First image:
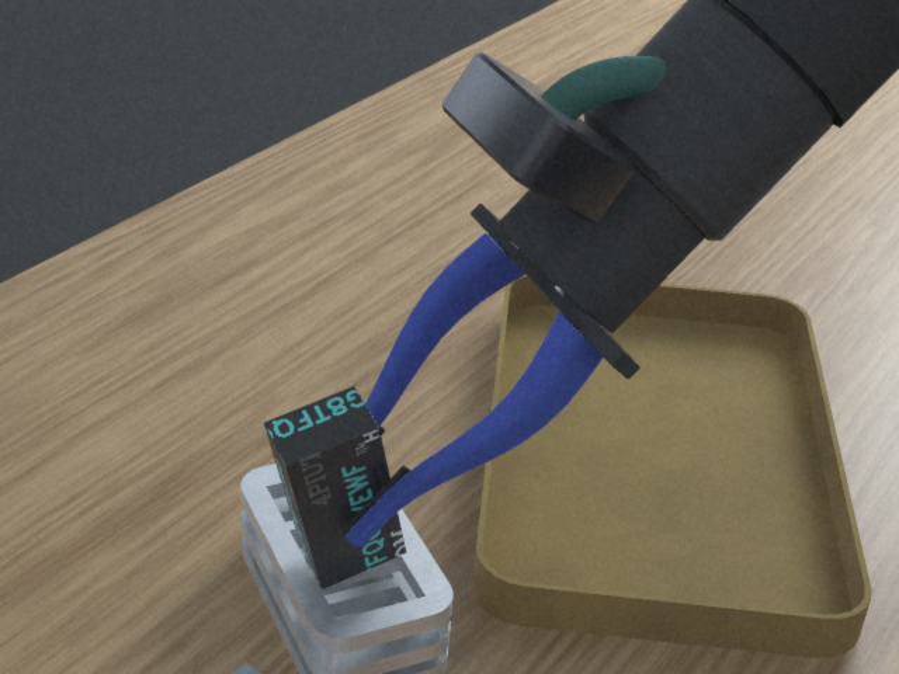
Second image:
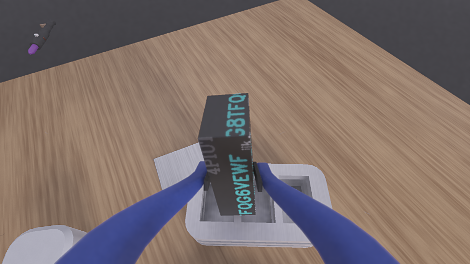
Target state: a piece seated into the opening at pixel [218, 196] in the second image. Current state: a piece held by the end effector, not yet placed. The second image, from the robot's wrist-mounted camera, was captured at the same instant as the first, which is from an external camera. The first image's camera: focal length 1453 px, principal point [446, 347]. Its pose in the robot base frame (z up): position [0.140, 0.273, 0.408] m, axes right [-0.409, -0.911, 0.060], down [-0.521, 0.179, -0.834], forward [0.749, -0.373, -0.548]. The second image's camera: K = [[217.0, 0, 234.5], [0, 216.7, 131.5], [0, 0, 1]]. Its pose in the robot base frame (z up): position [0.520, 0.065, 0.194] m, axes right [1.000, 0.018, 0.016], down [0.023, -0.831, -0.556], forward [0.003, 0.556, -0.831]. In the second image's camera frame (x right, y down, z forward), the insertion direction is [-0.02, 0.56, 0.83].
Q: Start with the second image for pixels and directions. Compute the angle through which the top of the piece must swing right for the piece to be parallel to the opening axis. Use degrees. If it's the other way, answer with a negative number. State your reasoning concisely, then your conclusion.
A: Leading end at [238, 192]
50 mm back along its center line: [230, 143]
If it were straight, that would be at [241, 161]
The difference has a component of 9.5 px left
At about 1.86 px/mm, that's 9.5 / 1.86 = 5.1 mm
Its top leans asin(5.1 / 50) = 6° that way, so its leading end points right
Answer: 6

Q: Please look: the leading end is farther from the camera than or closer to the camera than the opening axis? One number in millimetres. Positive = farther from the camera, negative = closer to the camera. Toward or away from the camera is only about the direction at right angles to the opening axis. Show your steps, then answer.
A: The second image: leading end at [238, 192], opening at [218, 196]
The first image: leading end at [353, 549], opening at [370, 586]
Let g be the gap along the axis, d the offset away from the second image's camera, and s the offset to the right in the second image
s ≈ 14.7 mm
In the second image it looks 0.0 mm out along the axis: 0.3 g + 0.94 d - 0.14 s = 0.0
In the first image it looks 13.5 mm out along the axis: 0.73 g - 0.31 d + 0.6 s = 13.5
Solving: g = 6.5 mm, d = 0.1 mm
Answer: 0.1

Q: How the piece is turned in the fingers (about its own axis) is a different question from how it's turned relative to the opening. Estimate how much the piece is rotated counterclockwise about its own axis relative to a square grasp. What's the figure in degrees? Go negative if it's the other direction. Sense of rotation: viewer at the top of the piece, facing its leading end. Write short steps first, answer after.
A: Across its leading end, its midline runs from [222, 193] to [254, 192]
Square in the fingers, that would run from [222, 193] to [254, 191]
So it's rolled about 1° clockwise
Answer: -1

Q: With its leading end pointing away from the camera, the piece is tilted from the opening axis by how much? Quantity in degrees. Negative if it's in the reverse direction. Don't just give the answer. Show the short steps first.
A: Leading end at [238, 192]
50 mm back along its center line: [230, 143]
If it were straight, that would be at [241, 161]
The difference has a component of 20.3 px farther from the camera
At about 1.64 px/mm, that's 20.3 / 1.64 = 12.4 mm
Its top leans asin(12.4 / 50) = 14° that way, so its leading end points closer to the camera
Answer: -14
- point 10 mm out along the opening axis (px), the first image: [370, 566]
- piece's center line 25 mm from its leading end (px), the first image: [342, 508]
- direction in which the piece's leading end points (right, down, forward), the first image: [0.11, 0.70, 0.71]
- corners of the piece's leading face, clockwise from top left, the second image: [224, 173], [253, 172], [255, 215], [220, 216]
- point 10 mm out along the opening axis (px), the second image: [217, 191]
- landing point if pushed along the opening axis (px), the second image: [238, 195]
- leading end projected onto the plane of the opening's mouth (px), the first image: [353, 562]
